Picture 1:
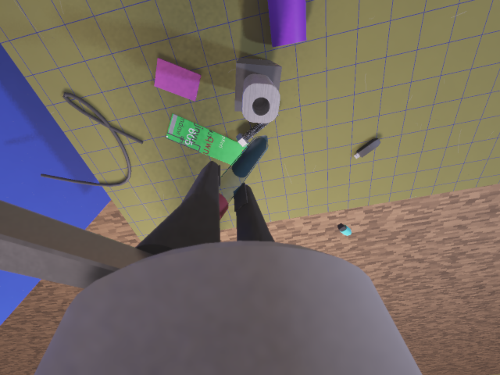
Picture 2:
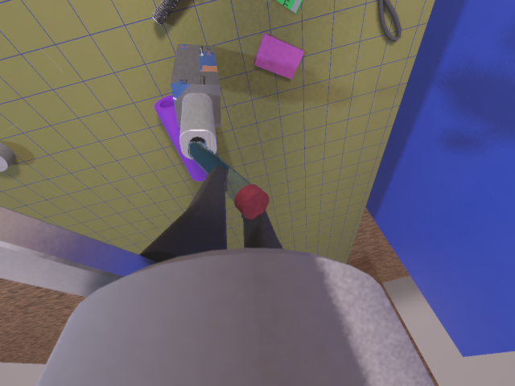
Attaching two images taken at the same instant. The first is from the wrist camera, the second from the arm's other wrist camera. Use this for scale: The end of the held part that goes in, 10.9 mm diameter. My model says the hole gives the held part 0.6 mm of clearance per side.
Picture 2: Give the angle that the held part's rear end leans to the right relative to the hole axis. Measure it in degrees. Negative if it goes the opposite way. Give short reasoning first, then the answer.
Tip at (190,144)
50 mm back along its center line: (232,183)
If it were straight, that would be at (188,208)
The difference has a component of 43.1 px to the right
At about 2.22 px/mm, that's 43.1 / 2.22 = 19.4 mm
Its rear end leans asin(19.4 / 50) = 23° that way, so its tip points to the left
Answer: 23
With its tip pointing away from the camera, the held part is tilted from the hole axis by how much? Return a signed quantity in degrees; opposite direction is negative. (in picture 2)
14
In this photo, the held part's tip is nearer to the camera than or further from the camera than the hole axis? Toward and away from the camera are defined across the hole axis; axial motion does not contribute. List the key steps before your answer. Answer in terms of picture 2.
Picture 2: tip at (190,144), hole at (198,144)
Picture 1: tip at (265,137), hole at (261,106)
Let g be the gap along the axis, d the offset away from picture 2's camera, and s the offset to the right in picture 2
s ≈ -4.8 mm
In picture 2 it looks 0.3 mm out along the axis: 0.58 g + 0.82 d + 0.02 s = 0.3
In picture 1 it looks 18.6 mm out along the axis: 0.23 g - 0.87 d - 0.44 s = 18.6
Solving: g = 20.0 mm, d = -13.7 mm
Answer: Nearer
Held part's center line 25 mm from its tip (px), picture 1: (249,157)
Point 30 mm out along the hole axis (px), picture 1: (264,118)
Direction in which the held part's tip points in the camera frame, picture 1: [0.41, -0.62, 0.67]
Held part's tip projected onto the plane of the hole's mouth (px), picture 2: (190,126)
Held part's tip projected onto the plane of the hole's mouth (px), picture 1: (263,127)
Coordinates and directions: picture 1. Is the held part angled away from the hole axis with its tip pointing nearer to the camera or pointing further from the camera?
Nearer
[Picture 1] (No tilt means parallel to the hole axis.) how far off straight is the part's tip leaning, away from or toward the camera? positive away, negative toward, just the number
-2°
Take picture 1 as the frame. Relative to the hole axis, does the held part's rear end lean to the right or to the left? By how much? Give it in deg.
27 degrees left
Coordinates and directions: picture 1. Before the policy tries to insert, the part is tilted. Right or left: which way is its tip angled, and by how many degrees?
Right, 27 degrees
